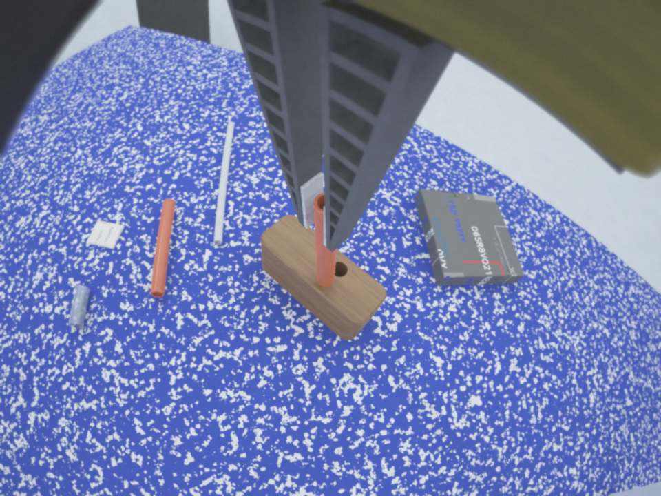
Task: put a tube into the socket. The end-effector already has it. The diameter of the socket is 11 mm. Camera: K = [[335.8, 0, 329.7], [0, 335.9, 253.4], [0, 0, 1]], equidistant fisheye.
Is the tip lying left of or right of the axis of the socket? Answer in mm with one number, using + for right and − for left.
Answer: -6.2
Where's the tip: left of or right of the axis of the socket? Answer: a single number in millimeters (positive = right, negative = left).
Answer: -6.2
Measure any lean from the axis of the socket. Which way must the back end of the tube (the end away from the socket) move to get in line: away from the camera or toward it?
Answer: Away from the camera
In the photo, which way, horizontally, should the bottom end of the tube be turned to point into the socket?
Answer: Left
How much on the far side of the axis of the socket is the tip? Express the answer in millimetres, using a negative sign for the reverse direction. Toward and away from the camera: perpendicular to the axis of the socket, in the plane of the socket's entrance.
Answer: -10.6
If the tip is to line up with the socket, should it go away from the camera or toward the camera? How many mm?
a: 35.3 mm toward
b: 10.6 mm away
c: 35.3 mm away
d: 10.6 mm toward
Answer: b
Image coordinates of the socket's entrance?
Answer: x=339, y=269
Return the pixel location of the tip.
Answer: x=325, y=278
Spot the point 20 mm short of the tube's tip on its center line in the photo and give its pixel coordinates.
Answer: x=325, y=266
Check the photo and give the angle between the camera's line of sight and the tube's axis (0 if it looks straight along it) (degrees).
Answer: 21°
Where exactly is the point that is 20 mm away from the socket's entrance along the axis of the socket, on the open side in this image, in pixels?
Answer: x=345, y=253
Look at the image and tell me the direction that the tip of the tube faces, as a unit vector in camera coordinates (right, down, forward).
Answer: [-0.02, 0.42, 0.91]
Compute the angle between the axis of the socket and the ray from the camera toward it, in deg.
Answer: 30°
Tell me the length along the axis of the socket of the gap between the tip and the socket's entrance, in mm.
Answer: 1.7 mm
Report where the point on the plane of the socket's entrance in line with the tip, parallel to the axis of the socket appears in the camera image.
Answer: x=325, y=279
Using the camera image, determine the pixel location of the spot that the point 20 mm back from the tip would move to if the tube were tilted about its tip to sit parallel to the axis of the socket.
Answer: x=330, y=263
